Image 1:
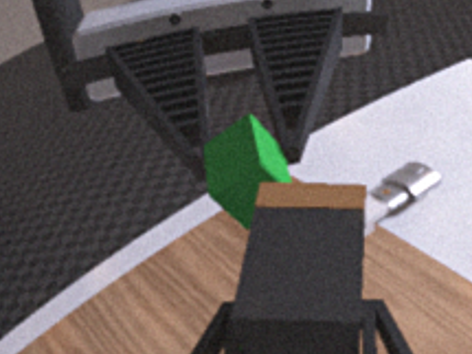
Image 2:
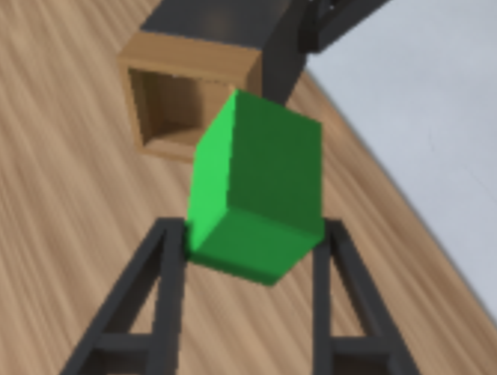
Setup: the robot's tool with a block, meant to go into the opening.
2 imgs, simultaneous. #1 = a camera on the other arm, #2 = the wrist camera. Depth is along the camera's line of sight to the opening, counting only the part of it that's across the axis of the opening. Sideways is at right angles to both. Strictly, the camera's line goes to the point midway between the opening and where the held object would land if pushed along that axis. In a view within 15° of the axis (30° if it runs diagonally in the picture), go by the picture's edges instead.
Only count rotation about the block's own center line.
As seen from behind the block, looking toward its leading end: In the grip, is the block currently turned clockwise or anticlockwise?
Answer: clockwise

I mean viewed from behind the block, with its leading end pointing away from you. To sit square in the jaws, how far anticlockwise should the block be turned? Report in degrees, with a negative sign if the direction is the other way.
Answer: +29.8

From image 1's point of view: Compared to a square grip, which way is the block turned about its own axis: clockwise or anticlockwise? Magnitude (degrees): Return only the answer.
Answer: anticlockwise, 29.8°
